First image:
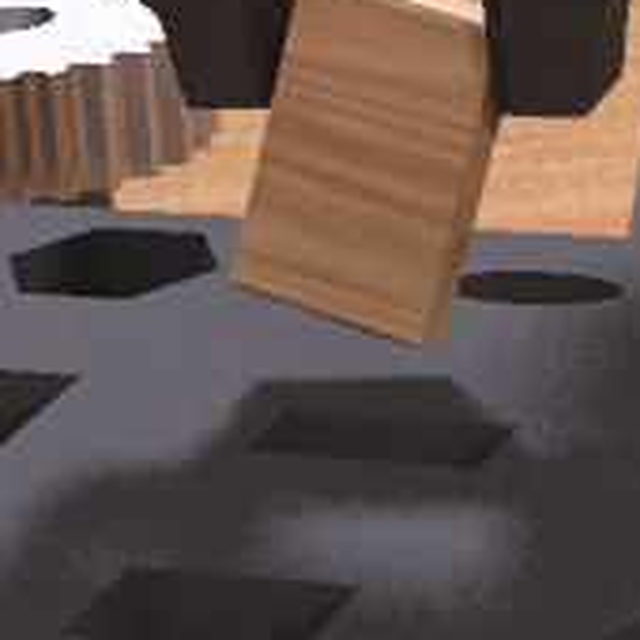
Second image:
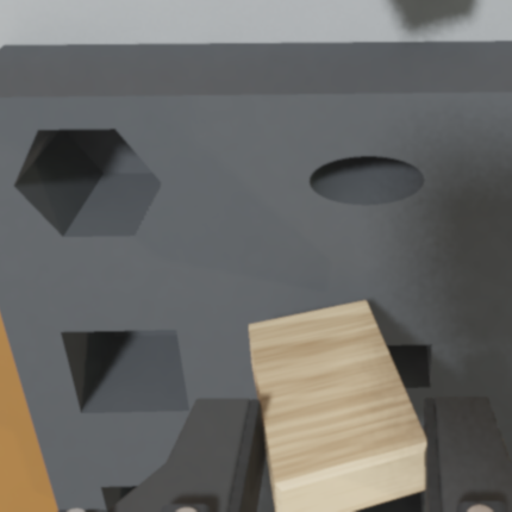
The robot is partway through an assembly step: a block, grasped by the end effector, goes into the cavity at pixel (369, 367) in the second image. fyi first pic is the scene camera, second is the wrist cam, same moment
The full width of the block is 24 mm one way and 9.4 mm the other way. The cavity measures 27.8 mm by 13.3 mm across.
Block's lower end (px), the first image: [337, 310]
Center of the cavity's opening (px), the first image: [381, 438]
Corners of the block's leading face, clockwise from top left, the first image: [237, 287], [261, 272], [437, 333], [414, 348]
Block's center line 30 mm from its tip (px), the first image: [396, 67]
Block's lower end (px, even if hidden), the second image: [309, 329]
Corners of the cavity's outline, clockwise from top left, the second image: [306, 346], [431, 344], [430, 387], [309, 390]
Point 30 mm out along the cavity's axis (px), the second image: [369, 498]
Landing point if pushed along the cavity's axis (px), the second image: [312, 302]
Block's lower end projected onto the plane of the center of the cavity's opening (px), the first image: [341, 371]

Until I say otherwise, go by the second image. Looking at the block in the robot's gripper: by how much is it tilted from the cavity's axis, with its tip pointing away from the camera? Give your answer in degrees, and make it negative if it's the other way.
8

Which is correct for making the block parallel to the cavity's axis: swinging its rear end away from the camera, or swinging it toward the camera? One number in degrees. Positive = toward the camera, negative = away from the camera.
-8

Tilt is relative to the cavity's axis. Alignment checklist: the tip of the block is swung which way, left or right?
left

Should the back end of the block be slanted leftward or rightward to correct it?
It should be slanted leftward.

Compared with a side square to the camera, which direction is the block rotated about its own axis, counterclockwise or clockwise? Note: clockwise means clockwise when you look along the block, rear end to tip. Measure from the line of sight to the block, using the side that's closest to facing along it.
Clockwise

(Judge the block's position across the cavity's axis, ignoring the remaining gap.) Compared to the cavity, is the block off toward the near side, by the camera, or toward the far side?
Toward the near side, 18.4 mm.

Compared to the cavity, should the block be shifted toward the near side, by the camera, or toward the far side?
Toward the far side, 18.4 mm.

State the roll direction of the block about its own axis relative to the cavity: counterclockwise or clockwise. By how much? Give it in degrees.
0°
